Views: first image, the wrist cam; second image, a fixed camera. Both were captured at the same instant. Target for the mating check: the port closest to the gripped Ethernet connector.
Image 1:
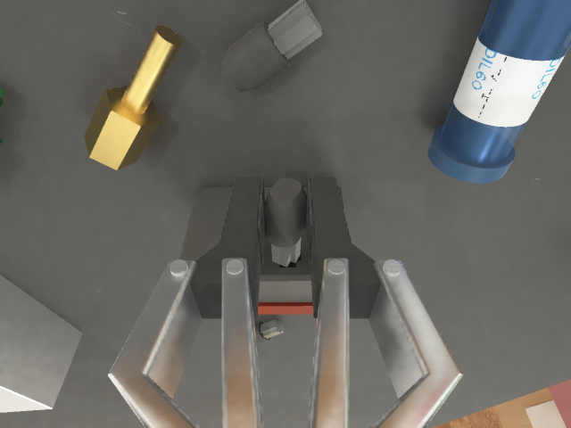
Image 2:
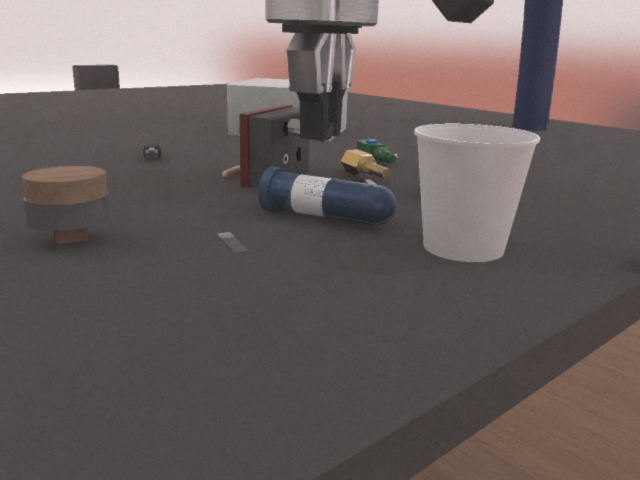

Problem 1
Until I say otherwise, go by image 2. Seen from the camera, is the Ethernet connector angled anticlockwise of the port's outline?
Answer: No
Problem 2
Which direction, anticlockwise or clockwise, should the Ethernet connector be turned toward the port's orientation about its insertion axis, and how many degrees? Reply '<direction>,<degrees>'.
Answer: anticlockwise,26
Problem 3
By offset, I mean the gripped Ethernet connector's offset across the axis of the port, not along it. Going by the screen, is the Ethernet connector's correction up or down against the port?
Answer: The correction is down on the screen.
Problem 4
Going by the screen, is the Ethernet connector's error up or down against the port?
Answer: The error is up on the screen.
